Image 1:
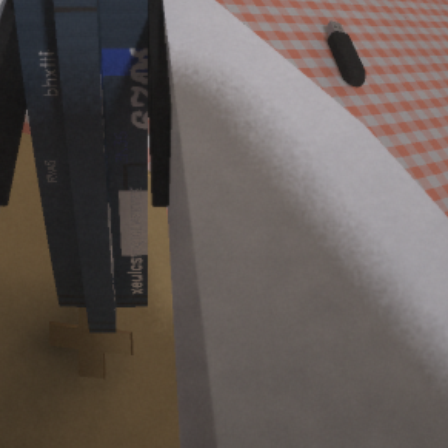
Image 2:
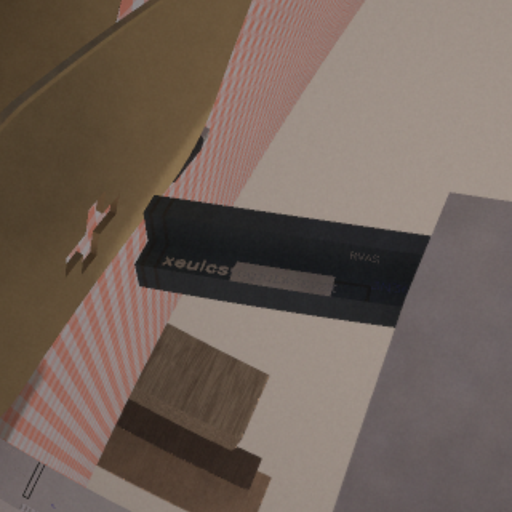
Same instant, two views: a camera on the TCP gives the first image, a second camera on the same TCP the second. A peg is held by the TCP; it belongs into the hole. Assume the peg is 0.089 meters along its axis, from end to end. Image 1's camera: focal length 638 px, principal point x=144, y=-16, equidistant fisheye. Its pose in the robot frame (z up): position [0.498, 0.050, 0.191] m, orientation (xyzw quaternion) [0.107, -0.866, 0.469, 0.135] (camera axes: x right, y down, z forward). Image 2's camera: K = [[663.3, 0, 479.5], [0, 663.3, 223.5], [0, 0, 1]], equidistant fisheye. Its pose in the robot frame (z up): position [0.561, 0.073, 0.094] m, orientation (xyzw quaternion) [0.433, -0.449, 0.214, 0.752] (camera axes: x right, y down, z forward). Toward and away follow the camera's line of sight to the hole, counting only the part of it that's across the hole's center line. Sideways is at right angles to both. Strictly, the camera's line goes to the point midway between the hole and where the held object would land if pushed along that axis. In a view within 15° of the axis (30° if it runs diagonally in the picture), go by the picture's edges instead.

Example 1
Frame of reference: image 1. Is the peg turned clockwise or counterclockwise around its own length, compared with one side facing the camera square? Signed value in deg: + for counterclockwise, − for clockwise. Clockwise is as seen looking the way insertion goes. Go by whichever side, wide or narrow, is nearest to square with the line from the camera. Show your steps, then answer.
Across its leading end, its midline runs from x=60, y=296 to x=147, y=296
Square to the camera, that would run from x=60, y=299 to x=147, y=293
So it's rolled about 5° clockwise
So: -5
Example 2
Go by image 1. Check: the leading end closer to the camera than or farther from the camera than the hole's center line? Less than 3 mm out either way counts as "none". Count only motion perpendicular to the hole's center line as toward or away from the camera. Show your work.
Image 1: leading end at x=103, y=296, hole at x=91, y=338
Image 2: leading end at x=154, y=242, hole at x=92, y=234
Let g be the gap along the axis, d the offset away from image 1's camera, and s the offset to the right in image 1
s ≈ -3.2 mm
In image 1 it looks 9.3 mm out along the axis: 0.47 g + 0.88 d + 0.02 s = 9.3
In image 2 it looks 11.8 mm out along the axis: 0.96 g + 0.26 d + 0.11 s = 11.8
Solving: g = 11.4 mm, d = 4.5 mm
So: farther
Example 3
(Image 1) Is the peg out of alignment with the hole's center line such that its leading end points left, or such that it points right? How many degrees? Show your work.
Leading end at x=103, y=296
50 mm back along its center line: x=90, y=127
If it were straight, that would be at x=191, y=160
The difference has a component of 103.8 px left
At about 6.01 px/mm, that's 103.8 / 6.01 = 17.3 mm
Its back end leans asin(17.3 / 50) = 20° that way, so its leading end points right
So: right, 20°
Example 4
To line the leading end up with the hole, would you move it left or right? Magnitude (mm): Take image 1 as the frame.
right, 3.2 mm
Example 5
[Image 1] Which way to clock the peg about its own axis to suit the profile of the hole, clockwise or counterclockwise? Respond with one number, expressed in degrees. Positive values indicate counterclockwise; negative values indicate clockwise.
+3
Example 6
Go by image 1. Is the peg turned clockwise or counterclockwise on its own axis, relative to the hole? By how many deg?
clockwise, 3°
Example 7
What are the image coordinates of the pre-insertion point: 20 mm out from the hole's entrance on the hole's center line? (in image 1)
x=118, y=302
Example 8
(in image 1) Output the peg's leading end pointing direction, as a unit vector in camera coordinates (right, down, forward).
[0.00, 0.88, 0.47]
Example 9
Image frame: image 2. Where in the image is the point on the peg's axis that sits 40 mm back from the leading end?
x=351, y=273
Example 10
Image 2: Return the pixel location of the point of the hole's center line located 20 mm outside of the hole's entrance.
x=179, y=282
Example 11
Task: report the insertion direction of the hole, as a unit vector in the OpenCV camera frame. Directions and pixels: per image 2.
[-0.86, -0.46, -0.22]
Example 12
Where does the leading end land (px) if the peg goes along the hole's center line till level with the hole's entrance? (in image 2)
x=106, y=215
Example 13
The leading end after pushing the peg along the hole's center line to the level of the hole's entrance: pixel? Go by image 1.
x=89, y=317
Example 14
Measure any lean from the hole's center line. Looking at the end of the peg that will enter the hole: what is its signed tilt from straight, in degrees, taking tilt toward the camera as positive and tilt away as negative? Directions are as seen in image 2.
-11°
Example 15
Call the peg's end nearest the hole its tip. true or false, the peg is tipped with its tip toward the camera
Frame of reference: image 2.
false
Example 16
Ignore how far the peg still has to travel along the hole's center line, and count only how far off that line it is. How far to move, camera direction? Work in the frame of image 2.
3.0 mm toward the camera.
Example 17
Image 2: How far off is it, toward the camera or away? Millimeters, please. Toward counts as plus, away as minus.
-3.0 mm
